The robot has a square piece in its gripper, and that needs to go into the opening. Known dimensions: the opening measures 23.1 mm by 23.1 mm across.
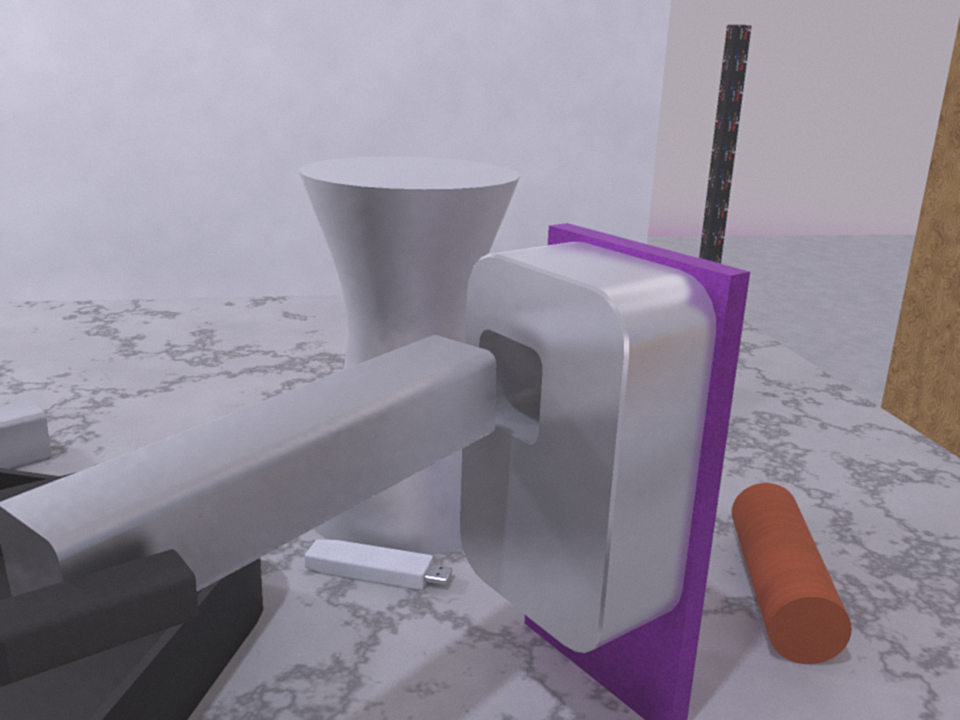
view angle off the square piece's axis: 46 degrees

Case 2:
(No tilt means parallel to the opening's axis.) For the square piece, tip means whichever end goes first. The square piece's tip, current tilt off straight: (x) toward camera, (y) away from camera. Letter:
y

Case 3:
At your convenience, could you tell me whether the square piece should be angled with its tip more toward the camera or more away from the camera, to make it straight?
Toward

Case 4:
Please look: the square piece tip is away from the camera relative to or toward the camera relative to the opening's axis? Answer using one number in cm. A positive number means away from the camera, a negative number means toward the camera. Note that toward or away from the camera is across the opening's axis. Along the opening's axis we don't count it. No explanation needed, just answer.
0.47

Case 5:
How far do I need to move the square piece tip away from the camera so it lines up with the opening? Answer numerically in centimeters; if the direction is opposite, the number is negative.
-0.47
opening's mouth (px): [508, 386]
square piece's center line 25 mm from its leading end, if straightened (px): [366, 406]
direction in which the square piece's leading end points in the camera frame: [0.63, -0.28, 0.72]
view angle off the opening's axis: 54 degrees
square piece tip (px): [461, 383]
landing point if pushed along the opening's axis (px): [493, 376]

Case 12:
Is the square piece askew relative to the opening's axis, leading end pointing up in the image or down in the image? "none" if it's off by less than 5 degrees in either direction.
up

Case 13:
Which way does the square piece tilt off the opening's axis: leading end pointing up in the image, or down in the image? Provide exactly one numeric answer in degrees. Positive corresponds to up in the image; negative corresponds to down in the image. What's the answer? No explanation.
8

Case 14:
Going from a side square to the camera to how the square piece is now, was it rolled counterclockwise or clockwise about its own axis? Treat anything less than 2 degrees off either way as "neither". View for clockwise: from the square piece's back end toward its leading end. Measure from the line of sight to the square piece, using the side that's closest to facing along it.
clockwise
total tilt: 14 degrees
